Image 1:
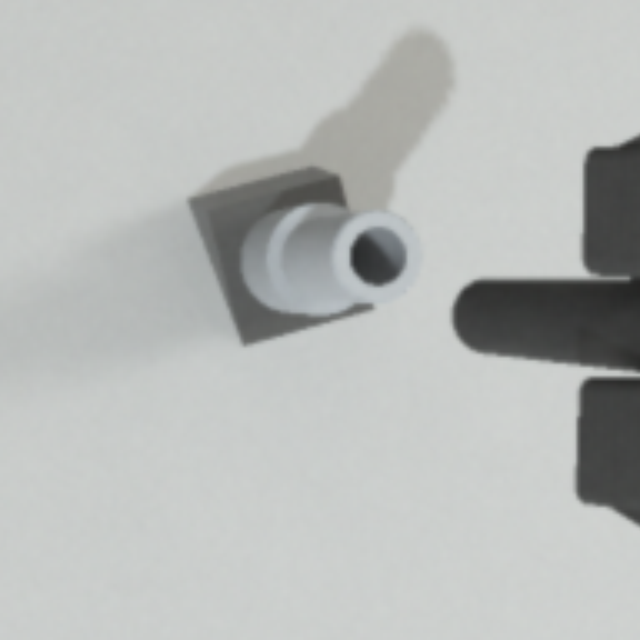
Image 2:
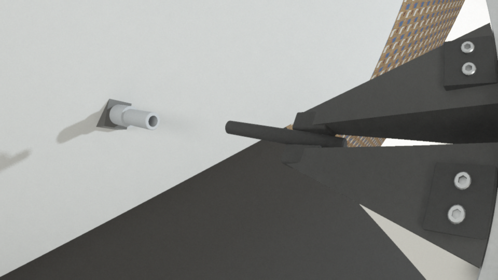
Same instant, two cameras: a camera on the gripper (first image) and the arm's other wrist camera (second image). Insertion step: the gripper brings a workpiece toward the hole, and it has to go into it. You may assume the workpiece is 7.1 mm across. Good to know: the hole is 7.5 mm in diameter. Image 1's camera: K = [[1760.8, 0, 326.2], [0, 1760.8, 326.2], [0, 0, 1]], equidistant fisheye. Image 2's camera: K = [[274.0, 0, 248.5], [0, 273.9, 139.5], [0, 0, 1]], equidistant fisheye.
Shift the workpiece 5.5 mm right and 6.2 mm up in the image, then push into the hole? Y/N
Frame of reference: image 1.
Yes. It's already straight, so go ahead.
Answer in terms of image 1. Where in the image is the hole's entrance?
[378, 256]
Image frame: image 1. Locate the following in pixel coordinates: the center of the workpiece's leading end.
[485, 315]
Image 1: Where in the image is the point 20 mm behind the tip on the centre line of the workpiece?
[567, 320]
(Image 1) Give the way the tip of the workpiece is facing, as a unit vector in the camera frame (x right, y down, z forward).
[-0.25, -0.03, 0.97]
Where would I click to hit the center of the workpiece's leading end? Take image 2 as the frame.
[228, 127]
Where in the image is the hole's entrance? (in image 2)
[153, 121]
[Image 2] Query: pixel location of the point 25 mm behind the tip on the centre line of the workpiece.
[268, 133]
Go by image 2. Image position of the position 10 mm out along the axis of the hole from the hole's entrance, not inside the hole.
[162, 122]
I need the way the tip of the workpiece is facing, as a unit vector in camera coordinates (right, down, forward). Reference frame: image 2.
[-0.81, -0.15, 0.57]
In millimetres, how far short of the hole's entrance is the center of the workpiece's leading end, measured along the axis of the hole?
58.1 mm
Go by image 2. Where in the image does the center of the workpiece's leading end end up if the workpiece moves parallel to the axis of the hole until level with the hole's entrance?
[162, 116]
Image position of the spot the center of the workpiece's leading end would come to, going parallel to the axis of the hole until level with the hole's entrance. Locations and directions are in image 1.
[335, 306]
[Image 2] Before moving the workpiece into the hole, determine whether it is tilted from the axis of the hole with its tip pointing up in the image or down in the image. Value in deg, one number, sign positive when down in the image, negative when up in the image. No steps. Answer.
0
